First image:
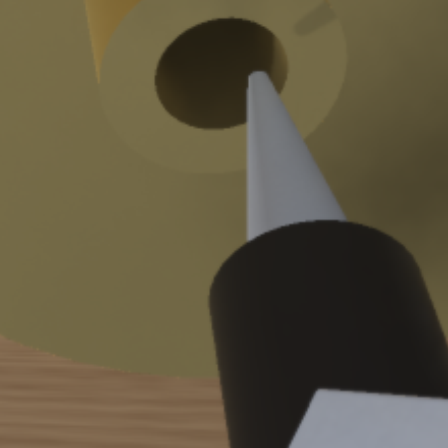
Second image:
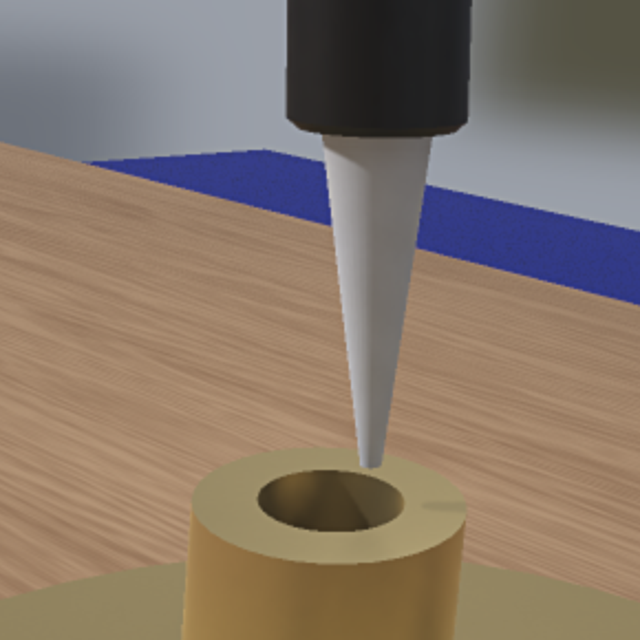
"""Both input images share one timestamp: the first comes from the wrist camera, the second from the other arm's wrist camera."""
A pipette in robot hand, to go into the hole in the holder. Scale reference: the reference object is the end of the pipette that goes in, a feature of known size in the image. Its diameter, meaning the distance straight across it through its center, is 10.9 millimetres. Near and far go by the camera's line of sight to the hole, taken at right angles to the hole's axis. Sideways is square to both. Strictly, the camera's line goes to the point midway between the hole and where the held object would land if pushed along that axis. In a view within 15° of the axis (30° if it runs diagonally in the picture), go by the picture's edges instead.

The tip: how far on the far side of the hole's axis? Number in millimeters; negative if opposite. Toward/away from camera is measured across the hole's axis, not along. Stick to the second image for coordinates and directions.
-0.5
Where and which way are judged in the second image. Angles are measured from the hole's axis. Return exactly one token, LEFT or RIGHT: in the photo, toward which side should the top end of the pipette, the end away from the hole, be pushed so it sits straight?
RIGHT
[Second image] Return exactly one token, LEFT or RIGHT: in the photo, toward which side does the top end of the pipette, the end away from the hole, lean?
LEFT
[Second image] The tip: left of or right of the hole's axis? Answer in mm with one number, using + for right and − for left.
3.6
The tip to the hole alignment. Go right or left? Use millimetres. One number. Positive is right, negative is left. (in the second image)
-3.6
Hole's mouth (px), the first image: (220, 75)
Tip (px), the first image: (258, 79)
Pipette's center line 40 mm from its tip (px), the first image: (323, 335)
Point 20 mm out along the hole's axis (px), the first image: (254, 175)
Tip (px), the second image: (370, 464)
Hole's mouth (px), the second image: (331, 499)
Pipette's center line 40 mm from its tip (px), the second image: (378, 71)
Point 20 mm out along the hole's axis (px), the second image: (347, 309)
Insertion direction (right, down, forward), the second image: [-0.10, 0.99, 0.14]
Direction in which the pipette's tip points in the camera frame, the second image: [-0.04, 0.99, 0.14]
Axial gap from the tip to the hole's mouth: 4.2 mm
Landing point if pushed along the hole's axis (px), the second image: (367, 503)
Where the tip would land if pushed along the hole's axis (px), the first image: (250, 60)
